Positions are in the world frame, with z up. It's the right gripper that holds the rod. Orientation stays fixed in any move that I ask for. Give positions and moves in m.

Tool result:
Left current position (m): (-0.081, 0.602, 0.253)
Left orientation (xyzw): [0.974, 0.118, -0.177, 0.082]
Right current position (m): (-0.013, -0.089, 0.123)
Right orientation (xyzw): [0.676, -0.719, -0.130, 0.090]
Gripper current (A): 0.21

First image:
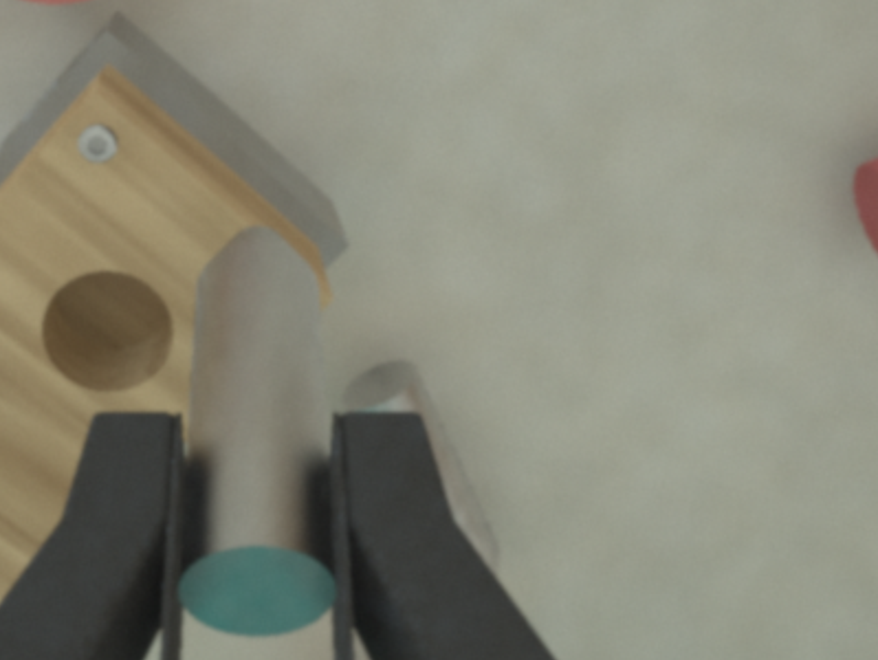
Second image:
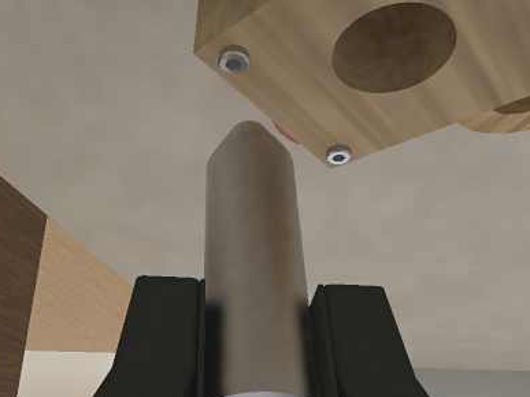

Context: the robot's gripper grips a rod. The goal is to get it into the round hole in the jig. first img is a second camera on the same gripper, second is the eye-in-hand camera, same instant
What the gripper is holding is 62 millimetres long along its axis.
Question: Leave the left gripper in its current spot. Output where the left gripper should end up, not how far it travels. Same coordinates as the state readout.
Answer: (-0.081, 0.602, 0.253)
